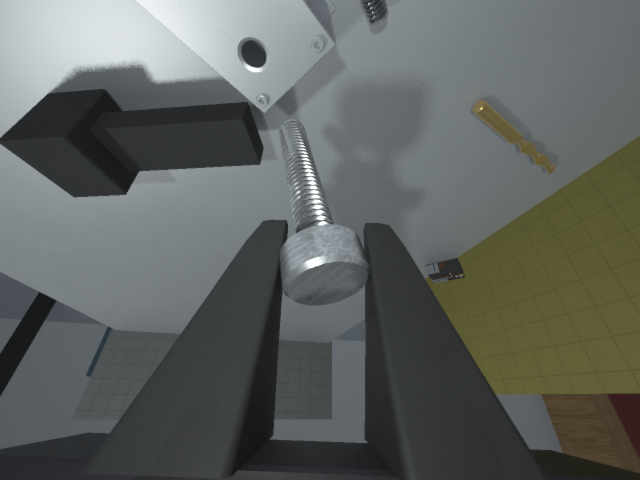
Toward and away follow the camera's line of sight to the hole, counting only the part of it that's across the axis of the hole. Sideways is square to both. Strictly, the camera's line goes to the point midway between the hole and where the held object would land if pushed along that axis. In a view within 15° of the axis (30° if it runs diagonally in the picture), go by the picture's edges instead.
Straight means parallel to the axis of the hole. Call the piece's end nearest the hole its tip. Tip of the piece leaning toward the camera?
No
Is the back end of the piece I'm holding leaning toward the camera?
Yes.
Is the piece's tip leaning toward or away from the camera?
It's leaning away from the camera.
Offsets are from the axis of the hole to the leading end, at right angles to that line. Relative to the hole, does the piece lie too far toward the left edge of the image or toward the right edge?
It lies too far toward the right edge.
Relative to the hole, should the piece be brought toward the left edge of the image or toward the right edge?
It should be brought toward the left edge.
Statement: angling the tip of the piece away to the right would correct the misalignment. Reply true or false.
true
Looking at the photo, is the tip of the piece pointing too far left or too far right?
It's pointing too far left.
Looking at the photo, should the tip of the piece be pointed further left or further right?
It should be pointed further right.
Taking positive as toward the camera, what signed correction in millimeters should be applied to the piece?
+1 mm
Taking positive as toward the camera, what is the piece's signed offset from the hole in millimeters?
-1 mm
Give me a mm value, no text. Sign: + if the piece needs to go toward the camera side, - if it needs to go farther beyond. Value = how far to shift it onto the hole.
1
